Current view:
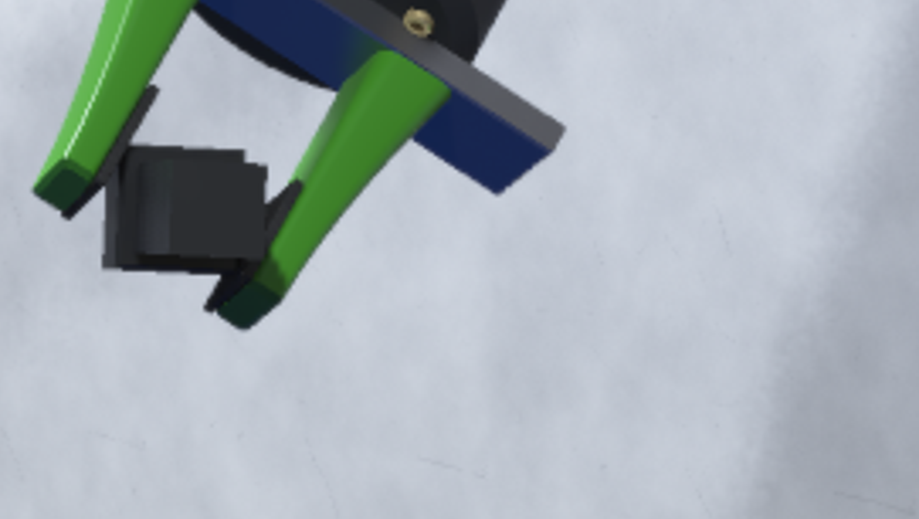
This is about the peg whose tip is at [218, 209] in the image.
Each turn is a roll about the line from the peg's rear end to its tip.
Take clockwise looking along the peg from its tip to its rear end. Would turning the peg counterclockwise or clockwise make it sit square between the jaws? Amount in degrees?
Clockwise, 30°
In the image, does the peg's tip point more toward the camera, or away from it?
Toward
